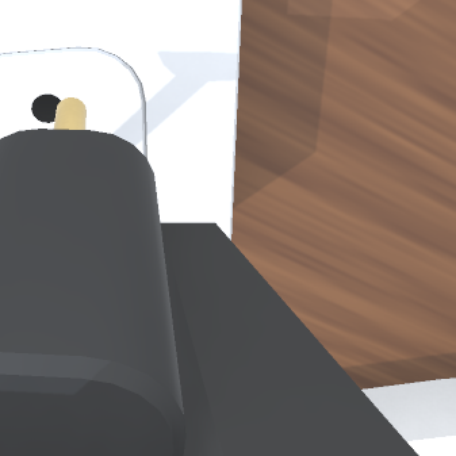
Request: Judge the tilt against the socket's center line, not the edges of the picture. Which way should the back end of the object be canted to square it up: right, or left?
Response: It should be canted right.

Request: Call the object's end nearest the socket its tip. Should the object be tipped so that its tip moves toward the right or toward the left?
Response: Its tip should move toward the left.

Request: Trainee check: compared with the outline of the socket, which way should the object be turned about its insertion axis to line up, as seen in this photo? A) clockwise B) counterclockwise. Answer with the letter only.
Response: B

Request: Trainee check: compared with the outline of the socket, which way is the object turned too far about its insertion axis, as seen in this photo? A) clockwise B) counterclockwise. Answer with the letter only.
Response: A

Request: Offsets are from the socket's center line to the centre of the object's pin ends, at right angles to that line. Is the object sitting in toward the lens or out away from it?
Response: in

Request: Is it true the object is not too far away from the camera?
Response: Yes

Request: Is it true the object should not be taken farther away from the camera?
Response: No

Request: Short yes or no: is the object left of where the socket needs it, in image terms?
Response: No

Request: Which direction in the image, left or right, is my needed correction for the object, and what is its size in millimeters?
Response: Left, 2.9 mm

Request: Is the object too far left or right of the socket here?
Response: right
